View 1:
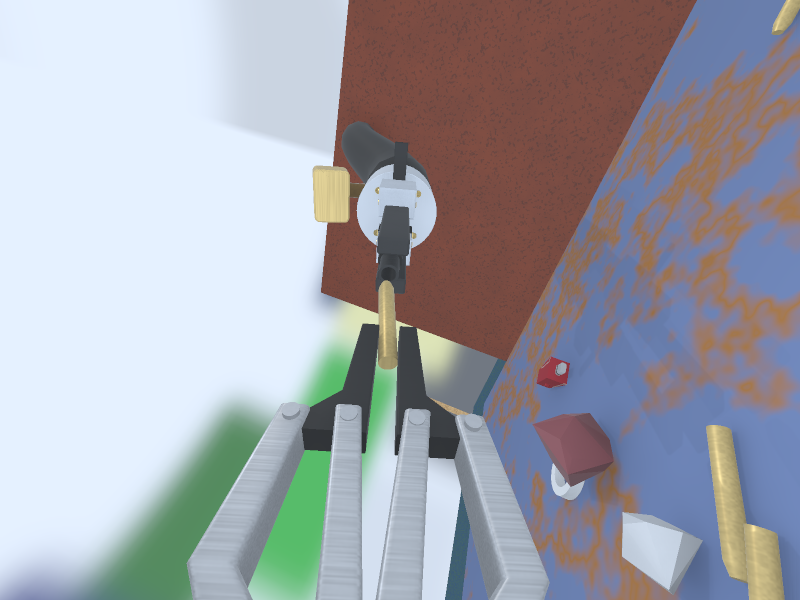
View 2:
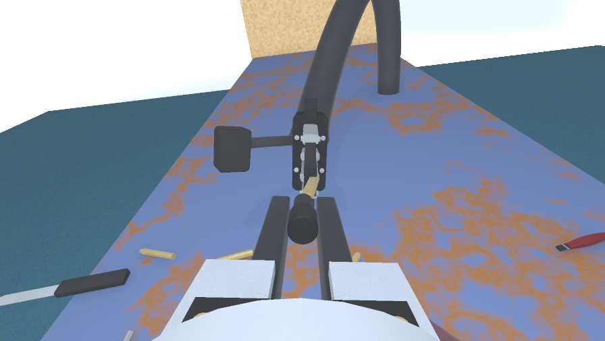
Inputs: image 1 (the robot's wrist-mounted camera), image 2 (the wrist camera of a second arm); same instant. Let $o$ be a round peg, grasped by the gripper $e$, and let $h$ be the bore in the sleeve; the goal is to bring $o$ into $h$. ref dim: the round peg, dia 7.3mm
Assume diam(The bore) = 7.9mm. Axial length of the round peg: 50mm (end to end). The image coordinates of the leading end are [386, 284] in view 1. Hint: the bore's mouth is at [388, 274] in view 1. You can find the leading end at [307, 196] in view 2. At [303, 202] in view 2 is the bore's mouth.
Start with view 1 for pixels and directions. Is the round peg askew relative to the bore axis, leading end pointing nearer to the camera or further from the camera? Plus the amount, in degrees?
nearer, 7°
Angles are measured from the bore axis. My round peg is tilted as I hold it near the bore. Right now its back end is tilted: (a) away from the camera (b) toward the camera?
a
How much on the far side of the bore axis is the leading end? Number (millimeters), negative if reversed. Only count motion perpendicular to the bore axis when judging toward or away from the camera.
+2.2
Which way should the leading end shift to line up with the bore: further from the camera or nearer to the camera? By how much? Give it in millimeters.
nearer, 2.2 mm
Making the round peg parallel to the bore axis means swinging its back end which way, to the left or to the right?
left
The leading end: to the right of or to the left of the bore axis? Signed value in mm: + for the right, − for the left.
-0.6
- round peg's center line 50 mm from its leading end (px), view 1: [388, 362]
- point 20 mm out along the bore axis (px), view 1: [386, 293]
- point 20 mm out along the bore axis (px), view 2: [303, 190]
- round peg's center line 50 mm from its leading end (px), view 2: [314, 178]
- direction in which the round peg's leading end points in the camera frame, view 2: [-0.12, 0.19, -0.98]
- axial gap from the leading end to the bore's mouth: 7.0 mm
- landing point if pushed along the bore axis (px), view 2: [307, 201]
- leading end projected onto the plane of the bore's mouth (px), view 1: [387, 278]
